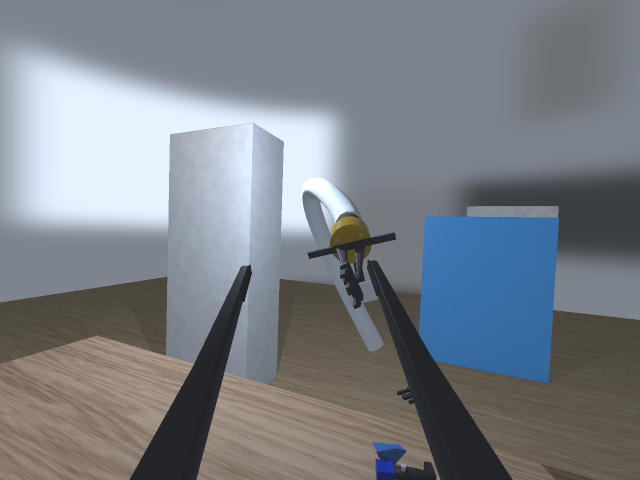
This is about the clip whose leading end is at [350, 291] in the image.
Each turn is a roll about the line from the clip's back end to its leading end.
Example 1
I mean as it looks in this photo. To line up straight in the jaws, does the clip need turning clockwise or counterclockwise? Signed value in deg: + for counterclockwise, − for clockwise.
-11

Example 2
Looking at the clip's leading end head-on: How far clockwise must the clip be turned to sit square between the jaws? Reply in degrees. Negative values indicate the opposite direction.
11

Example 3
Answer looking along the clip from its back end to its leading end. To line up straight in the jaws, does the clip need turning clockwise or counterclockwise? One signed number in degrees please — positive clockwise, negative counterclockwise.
-11
